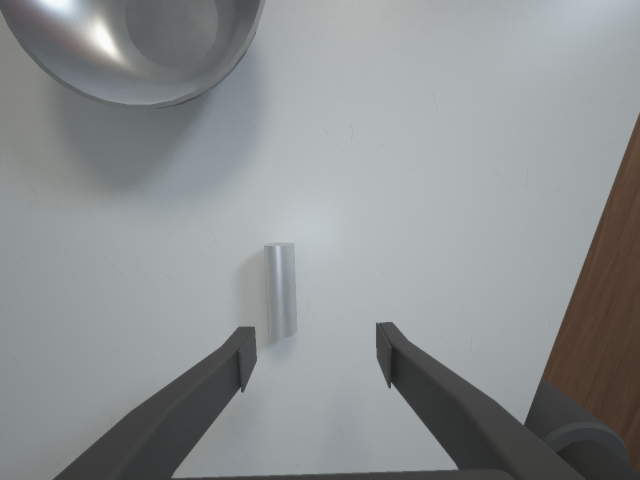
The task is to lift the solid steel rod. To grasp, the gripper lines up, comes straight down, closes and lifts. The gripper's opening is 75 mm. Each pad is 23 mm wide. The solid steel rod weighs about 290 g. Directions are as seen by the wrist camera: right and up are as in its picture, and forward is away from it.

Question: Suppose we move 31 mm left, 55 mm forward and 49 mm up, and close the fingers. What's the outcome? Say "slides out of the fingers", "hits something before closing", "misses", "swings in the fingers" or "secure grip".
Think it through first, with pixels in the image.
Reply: Open fingertips: [235, 258] and [324, 255]
Their height above the table: 10 mm
Way in: clear.
The fingers overlap it by 15 mm from their tips.
Width at the pads: 24 mm
Once gripped, the pads press on it head-on.
Weight: about 290 g
Center of mass: [281, 288], 29 mm horizontally from the middle of where it's gripped
The pads can hold that.
Answer: secure grip
